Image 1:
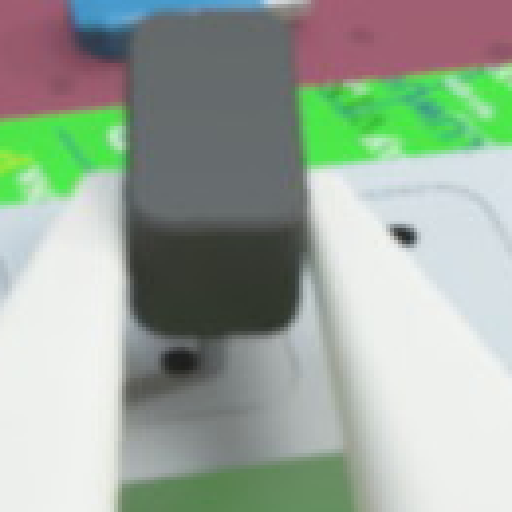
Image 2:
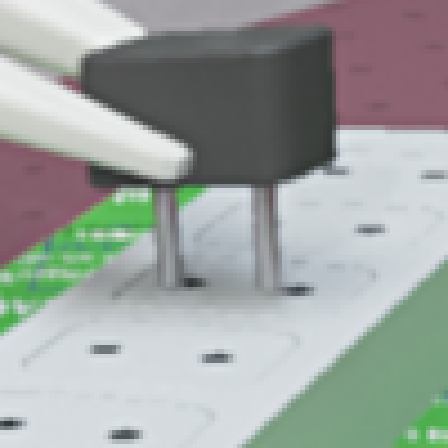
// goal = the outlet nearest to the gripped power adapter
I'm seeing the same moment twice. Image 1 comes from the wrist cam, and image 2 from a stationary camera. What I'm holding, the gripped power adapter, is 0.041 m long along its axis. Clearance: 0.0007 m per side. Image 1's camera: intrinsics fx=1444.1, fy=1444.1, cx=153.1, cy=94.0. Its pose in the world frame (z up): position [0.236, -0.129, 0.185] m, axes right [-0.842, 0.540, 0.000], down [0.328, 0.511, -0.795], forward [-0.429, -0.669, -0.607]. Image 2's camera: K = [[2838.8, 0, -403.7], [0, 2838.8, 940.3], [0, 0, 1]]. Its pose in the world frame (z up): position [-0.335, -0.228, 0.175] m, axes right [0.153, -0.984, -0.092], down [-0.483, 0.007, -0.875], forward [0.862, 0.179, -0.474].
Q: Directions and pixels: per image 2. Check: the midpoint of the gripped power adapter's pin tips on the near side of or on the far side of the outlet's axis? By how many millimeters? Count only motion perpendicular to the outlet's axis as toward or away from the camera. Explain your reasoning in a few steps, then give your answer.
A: Image 2: leading end at (220, 288), outlet at (244, 286)
Image 1: leading end at (211, 310), outlet at (167, 312)
Let g be the gap along the axis, d the offset away from image 2's camera, and s the offset to the right in image 2
s ≈ -4.0 mm
In image 2 it looks -0.1 mm out along the axis: 0.96 g + 0.28 d = -0.1
In image 1 it looks 6.3 mm across the axis (right is positive): -0.86 d - 0.51 s = 6.3
Solving: g = 1.3 mm, d = -5.0 mm
Answer: 5.0 mm to the near side

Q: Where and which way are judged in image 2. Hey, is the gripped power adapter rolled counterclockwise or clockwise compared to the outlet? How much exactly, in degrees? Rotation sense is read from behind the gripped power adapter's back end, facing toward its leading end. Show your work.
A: Across its leading end, its midline runs from (161, 287) to (281, 288)
Matched to the outlet, that would run from (156, 290) to (286, 285)
So it's rolled about 10° clockwise
Answer: 10 degrees clockwise

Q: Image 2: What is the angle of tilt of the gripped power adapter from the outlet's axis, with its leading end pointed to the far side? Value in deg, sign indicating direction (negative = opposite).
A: -4

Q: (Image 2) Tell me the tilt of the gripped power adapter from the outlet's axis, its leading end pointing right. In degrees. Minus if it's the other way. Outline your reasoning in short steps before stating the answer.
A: Leading end at (220, 288)
30 mm back along its center line: (207, 107)
If it were straight, that would be at (222, 108)
The difference has a component of 15.2 px left
At about 6.2 px/mm, that's 15.2 / 6.2 = 2.5 mm
Its back end leans asin(2.5 / 30) = 5° that way, so its leading end points right
Answer: 5
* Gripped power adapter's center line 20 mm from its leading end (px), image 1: (211, 217)
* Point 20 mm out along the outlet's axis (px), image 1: (168, 209)
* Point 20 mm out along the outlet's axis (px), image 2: (246, 169)
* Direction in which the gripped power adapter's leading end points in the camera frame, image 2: [0.16, 0.91, 0.39]
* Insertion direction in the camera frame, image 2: [0.09, 0.88, 0.47]
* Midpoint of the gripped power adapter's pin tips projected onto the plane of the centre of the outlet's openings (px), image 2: (220, 295)
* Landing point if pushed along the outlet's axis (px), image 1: (210, 317)
